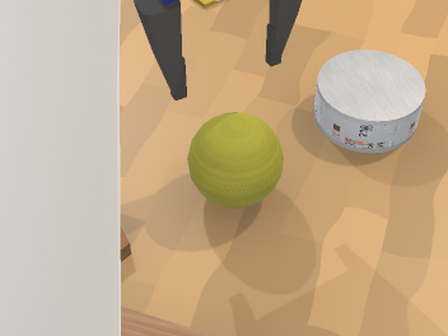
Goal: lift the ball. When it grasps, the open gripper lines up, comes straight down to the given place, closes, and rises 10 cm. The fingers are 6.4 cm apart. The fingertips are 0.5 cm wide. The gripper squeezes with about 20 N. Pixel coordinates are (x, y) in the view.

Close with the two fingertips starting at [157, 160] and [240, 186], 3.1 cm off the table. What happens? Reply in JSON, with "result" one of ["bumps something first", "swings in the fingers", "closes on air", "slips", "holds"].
{"result": "bumps something first"}
